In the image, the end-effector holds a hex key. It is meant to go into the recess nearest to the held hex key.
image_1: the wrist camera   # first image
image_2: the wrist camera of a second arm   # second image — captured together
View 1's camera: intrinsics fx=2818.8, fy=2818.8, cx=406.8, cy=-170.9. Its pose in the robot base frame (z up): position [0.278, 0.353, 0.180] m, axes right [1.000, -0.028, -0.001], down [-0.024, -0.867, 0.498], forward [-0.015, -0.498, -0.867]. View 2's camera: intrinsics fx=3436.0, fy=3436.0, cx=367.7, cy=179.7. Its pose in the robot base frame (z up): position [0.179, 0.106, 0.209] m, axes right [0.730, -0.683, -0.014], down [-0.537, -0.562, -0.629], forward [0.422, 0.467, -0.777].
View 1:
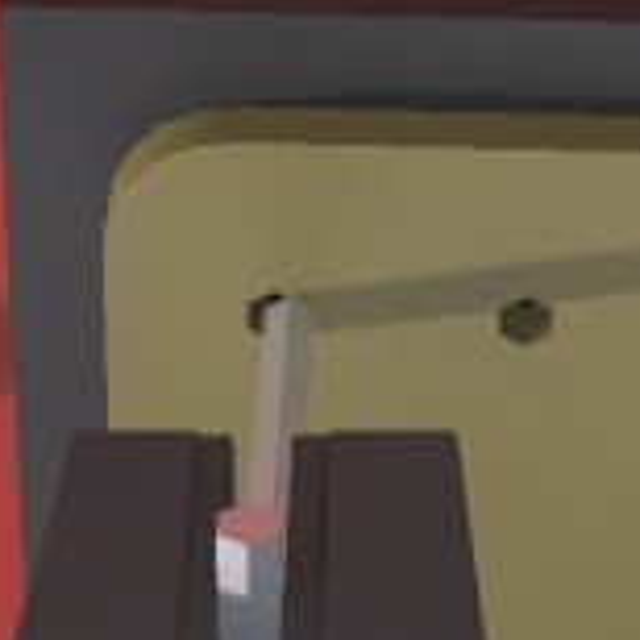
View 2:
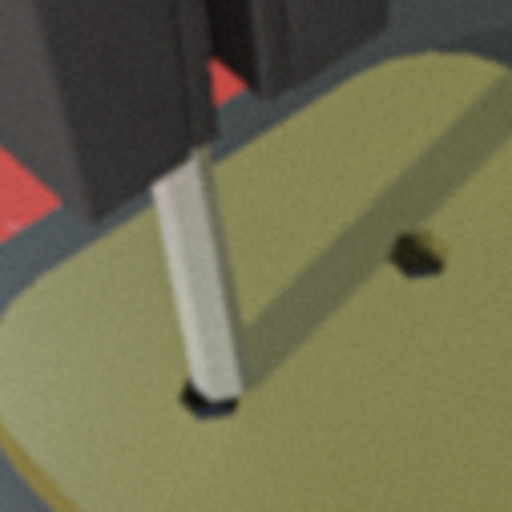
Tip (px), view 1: [289, 318]
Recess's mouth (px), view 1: [274, 316]
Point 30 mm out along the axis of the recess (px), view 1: [254, 613]
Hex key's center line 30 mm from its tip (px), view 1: [269, 570]
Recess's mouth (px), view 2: [211, 394]
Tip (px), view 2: [223, 380]
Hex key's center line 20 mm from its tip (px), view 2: [183, 180]
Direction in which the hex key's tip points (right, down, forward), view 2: [0.10, 0.70, 0.71]
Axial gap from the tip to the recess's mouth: 0.4 mm
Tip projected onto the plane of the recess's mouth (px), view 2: [223, 384]
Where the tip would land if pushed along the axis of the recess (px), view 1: [290, 315]
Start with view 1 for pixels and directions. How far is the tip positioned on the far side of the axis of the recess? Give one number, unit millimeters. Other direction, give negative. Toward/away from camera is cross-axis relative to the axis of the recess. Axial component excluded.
-0.2
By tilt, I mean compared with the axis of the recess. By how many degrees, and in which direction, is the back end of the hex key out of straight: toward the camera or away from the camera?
7.3°, toward the camera
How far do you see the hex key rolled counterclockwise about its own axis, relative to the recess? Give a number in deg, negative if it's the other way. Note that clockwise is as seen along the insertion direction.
1.7
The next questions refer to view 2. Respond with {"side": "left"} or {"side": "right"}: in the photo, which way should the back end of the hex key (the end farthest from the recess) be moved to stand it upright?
{"side": "right"}
